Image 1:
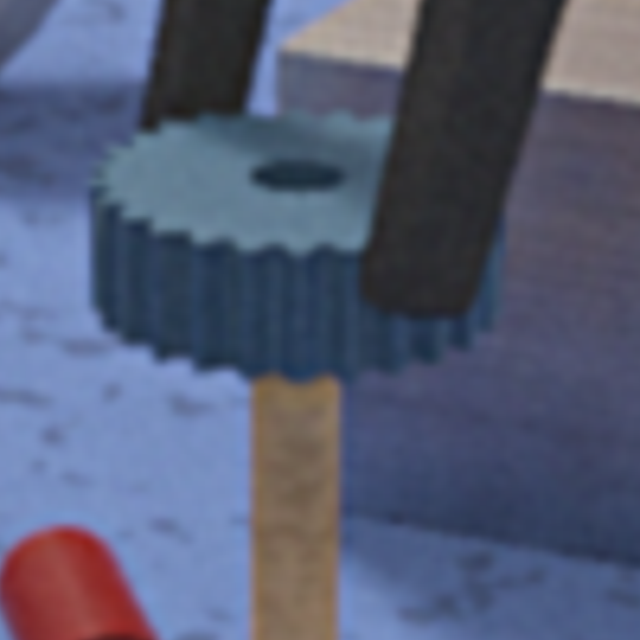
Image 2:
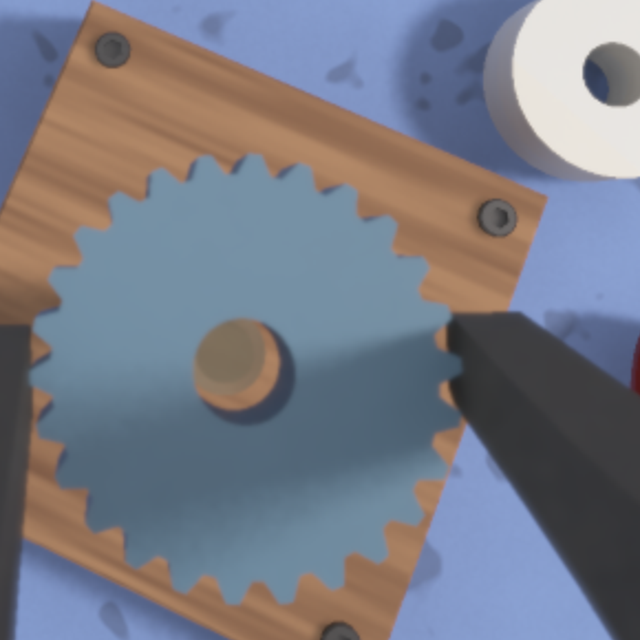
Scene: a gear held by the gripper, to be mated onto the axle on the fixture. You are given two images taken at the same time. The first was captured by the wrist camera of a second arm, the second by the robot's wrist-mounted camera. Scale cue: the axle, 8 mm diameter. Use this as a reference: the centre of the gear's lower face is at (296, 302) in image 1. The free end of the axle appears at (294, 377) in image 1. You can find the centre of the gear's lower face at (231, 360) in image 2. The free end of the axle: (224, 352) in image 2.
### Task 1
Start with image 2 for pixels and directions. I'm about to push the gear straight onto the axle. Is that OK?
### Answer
Yes. It's lined up and straight, so guide it straight on.
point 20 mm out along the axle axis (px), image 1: (296, 157)
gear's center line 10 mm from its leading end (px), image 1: (297, 192)
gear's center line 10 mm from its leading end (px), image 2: (242, 370)
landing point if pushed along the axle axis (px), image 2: (225, 354)
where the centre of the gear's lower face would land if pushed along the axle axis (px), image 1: (296, 376)
